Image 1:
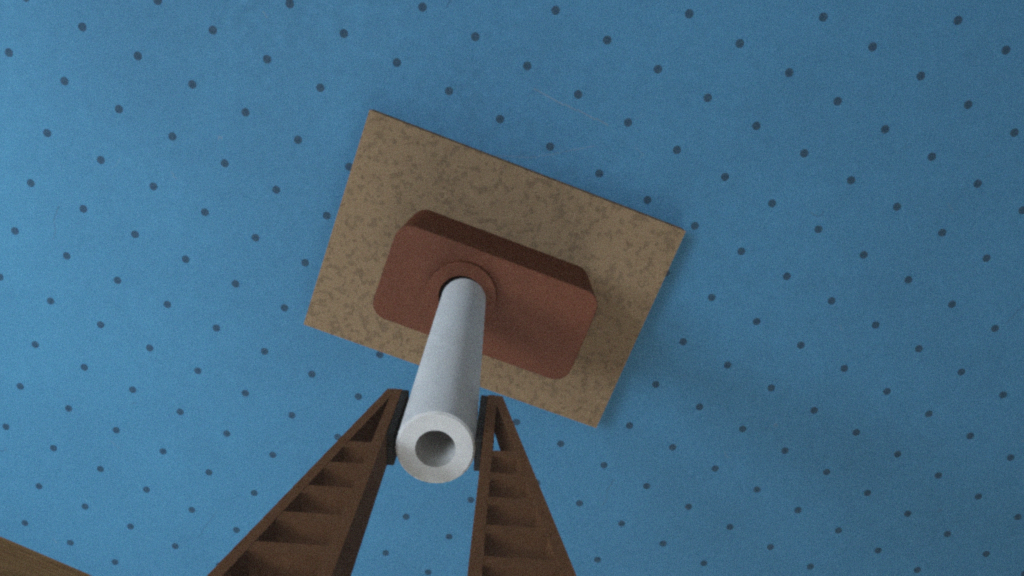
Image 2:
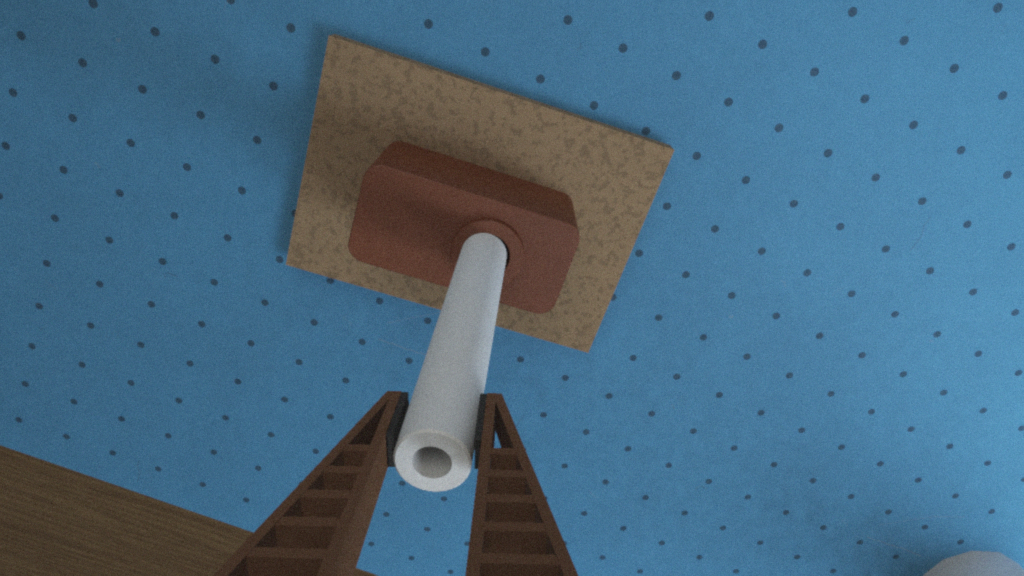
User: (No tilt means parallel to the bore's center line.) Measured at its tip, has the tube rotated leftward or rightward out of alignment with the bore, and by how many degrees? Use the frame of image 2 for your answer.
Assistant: Rightward, 2°
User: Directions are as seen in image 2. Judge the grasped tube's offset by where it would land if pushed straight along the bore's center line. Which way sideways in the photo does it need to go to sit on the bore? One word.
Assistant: right
